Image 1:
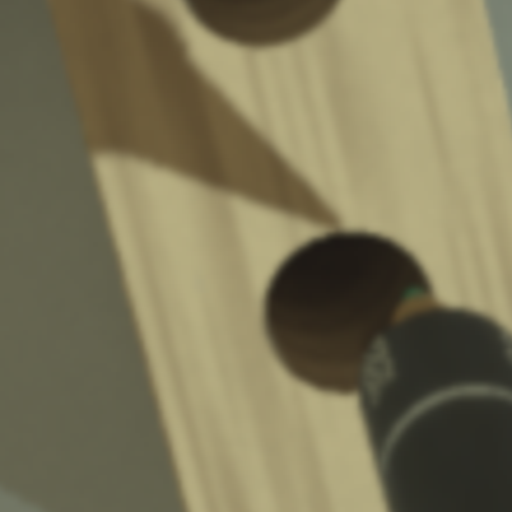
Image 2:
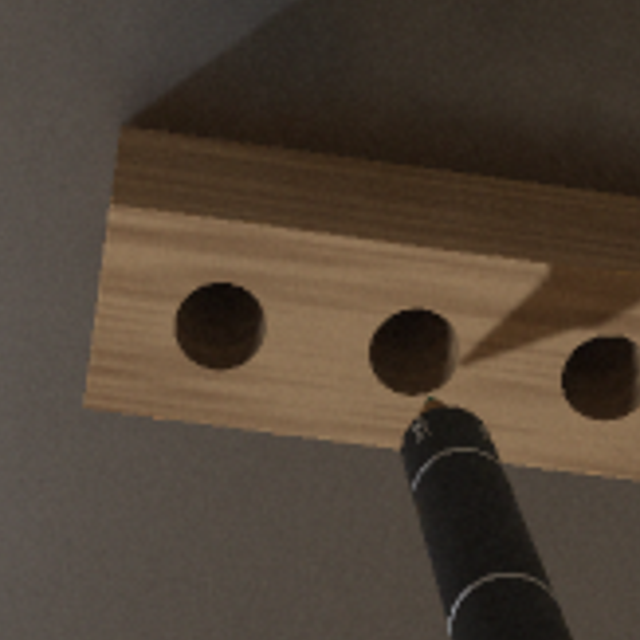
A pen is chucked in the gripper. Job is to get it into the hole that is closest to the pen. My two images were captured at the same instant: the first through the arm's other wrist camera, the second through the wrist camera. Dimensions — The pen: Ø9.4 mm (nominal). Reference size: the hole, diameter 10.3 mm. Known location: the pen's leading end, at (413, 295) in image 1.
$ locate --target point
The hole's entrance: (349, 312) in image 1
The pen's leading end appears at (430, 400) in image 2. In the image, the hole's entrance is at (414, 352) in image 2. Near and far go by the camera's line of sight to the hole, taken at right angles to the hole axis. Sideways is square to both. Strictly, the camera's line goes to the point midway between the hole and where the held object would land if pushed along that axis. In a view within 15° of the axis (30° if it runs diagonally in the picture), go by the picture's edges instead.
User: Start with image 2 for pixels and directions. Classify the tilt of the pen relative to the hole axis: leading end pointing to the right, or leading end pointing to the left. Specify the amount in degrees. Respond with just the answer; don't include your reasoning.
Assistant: 0 degrees

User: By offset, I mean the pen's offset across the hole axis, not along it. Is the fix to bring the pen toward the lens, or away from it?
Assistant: Toward the lens, 4 mm.
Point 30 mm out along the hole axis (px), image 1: (402, 502)
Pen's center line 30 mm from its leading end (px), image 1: (479, 492)
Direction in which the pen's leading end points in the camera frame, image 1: [0.00, -0.31, 0.95]
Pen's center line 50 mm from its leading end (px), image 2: (493, 589)
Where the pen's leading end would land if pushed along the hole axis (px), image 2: (424, 386)
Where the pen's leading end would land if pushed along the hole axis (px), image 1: (404, 268)

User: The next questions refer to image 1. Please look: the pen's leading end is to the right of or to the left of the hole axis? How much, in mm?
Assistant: Right, 4 mm

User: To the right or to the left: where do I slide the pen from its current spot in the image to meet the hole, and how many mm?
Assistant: To the left, 4 mm
